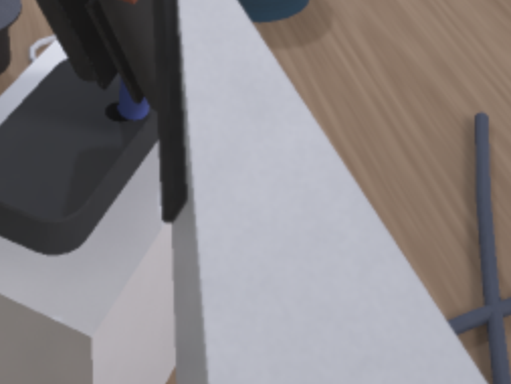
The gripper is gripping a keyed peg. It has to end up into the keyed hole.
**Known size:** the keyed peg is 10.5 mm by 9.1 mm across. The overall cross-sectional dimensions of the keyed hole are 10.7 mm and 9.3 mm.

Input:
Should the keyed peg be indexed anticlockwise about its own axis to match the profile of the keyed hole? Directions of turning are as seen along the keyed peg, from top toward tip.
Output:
yes
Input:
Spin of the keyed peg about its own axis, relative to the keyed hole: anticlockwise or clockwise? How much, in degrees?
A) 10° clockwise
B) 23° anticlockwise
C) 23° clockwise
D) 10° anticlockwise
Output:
A
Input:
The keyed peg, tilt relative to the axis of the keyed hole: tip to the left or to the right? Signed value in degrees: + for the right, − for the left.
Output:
-2
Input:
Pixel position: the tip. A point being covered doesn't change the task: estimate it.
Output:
(133, 108)
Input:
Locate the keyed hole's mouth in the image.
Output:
(119, 111)
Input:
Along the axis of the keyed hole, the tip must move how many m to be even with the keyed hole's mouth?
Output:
0.002 m
